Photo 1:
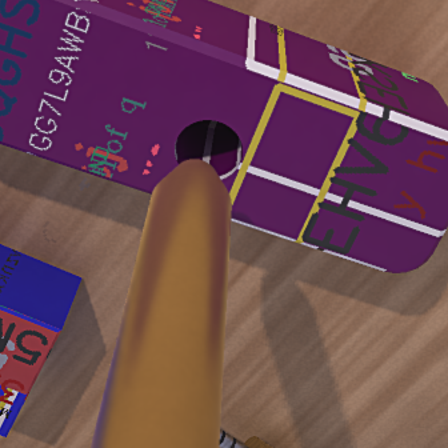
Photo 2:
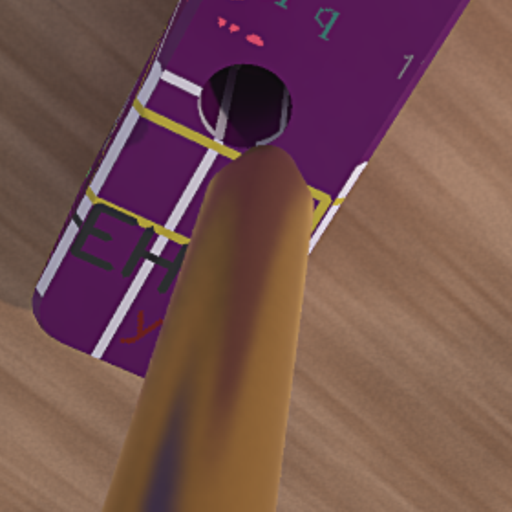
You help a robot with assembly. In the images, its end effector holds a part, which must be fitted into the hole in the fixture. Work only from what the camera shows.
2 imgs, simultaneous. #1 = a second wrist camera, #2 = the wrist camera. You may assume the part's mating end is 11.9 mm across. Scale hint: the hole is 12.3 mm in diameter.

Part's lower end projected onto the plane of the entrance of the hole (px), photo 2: [274, 104]
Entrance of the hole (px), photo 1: [208, 151]
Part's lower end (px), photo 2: [267, 171]
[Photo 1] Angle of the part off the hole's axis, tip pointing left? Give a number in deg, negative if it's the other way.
1
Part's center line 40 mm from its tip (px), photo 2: [202, 458]
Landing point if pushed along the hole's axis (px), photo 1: [203, 132]
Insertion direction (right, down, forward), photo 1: [0.00, -0.32, 0.95]
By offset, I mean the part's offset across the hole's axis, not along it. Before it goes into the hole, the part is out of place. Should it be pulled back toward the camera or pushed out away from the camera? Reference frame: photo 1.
Pushed out
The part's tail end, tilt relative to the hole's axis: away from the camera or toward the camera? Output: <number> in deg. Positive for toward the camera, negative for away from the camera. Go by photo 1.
-3
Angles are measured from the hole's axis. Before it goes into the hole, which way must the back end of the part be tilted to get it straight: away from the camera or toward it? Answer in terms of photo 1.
The back end must be tilted 3° toward the camera.
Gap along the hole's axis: 16 mm
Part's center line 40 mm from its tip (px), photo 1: [163, 396]
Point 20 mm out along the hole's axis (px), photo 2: [230, 191]
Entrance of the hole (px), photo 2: [245, 106]
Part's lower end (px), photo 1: [195, 178]
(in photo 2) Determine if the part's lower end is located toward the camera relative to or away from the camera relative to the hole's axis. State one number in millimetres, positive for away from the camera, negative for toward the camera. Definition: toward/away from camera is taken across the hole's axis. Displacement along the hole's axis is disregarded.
-1
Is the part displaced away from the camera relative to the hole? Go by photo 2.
No
